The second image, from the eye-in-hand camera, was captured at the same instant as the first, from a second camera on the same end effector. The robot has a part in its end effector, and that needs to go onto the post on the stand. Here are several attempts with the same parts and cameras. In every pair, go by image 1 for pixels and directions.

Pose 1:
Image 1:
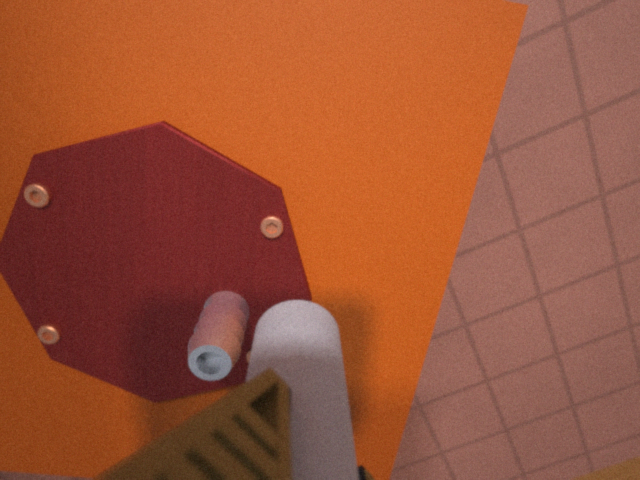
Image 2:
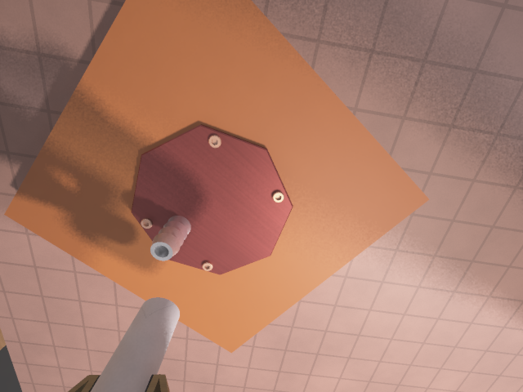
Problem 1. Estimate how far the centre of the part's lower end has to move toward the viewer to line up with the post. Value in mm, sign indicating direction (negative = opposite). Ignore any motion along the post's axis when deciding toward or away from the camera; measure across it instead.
-19

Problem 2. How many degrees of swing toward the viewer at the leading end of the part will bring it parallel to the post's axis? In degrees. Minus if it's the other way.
0

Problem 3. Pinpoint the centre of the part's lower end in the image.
[297, 336]

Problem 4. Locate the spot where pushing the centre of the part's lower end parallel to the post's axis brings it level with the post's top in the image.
[297, 310]

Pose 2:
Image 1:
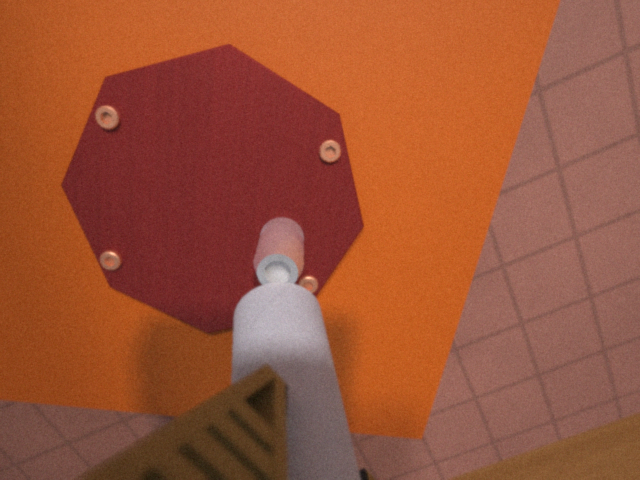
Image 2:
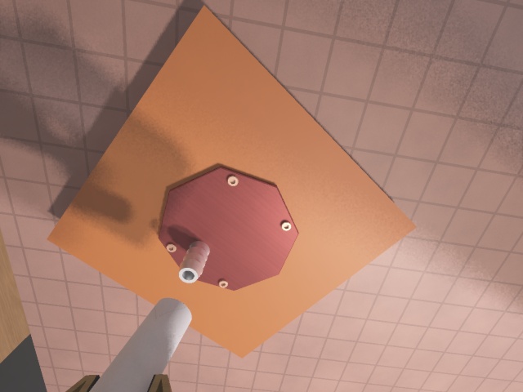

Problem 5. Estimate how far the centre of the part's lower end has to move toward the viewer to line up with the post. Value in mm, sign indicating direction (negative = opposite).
-1

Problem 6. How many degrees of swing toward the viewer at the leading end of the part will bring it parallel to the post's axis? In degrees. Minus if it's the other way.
-8

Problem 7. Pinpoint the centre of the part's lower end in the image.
[277, 316]

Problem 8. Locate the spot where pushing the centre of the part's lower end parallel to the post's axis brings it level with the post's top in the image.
[283, 269]

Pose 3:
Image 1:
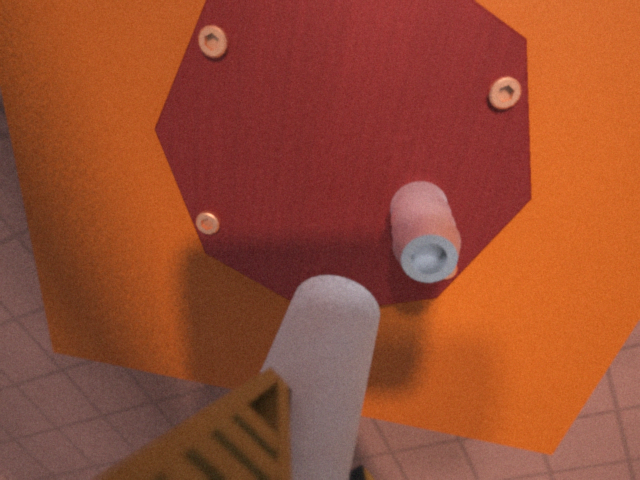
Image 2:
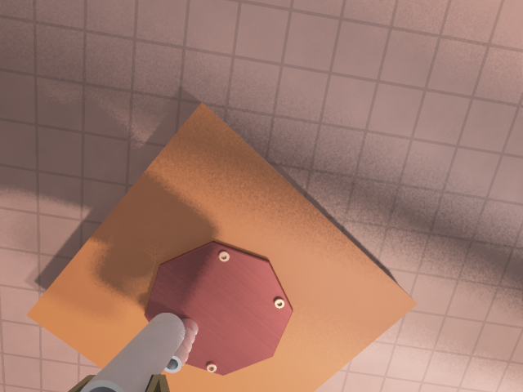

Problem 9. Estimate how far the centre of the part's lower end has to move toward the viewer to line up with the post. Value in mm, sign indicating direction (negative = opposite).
11

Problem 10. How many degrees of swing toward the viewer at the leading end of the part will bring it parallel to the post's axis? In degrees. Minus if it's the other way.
-8

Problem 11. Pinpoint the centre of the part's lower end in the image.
[336, 308]

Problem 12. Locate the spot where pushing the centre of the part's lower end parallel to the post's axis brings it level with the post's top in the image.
[337, 302]

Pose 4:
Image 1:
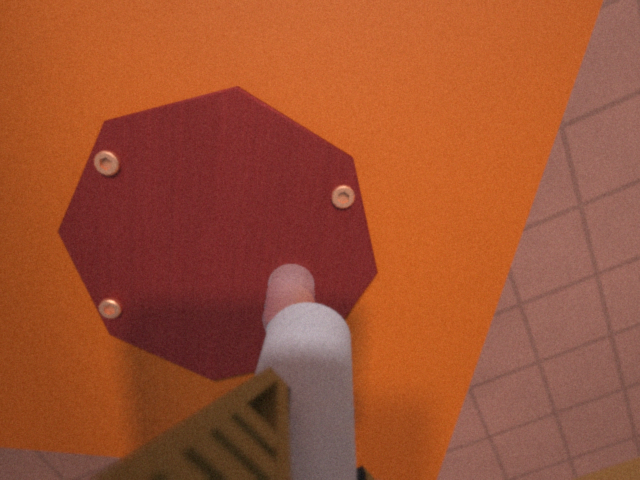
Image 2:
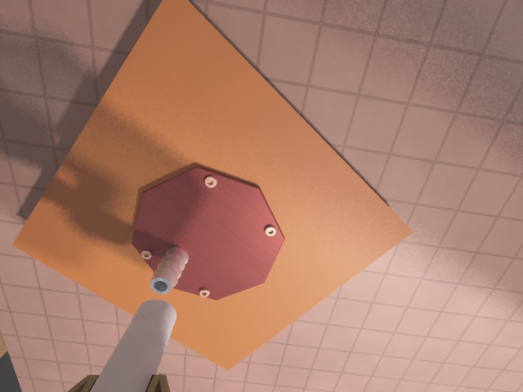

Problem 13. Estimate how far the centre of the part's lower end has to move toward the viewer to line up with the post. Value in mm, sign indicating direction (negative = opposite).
-6

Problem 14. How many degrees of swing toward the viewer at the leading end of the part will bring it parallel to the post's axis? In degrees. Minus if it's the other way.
1

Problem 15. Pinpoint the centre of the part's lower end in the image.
[308, 338]

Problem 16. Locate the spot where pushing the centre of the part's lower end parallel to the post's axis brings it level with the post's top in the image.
[308, 312]
